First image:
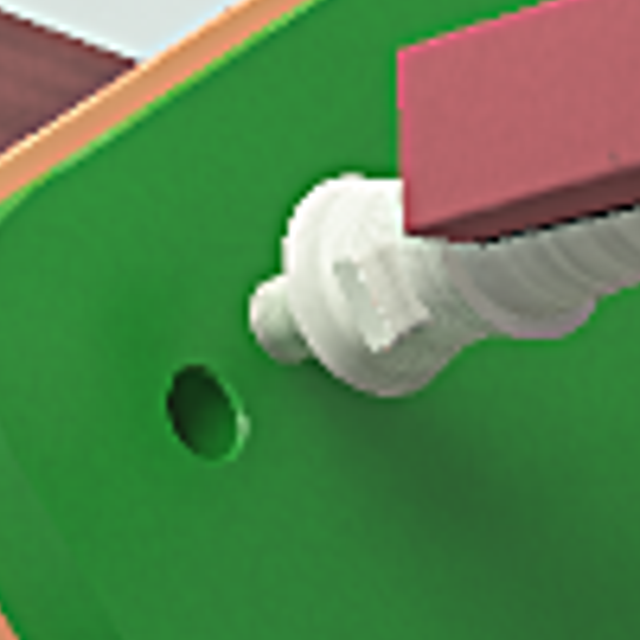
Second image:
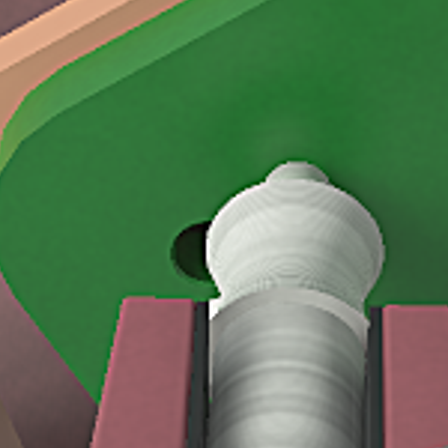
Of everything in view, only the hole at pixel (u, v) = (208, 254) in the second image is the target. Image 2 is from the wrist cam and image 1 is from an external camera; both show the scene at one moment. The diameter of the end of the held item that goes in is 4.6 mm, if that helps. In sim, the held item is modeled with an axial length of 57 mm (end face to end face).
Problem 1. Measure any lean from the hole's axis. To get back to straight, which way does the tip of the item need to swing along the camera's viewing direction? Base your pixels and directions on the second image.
Away from the camera
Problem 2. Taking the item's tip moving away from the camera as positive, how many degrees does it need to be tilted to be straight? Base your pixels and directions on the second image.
4°
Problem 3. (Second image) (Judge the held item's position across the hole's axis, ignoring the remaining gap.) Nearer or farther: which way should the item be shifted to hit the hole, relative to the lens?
Farther
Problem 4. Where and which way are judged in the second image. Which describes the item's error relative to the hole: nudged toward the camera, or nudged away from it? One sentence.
It's nudged toward the camera.
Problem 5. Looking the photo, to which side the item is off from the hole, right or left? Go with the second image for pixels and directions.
Right
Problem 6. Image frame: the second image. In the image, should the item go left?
Yes
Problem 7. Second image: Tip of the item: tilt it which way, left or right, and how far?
4° to the left
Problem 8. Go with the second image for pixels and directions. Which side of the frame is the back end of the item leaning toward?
Left
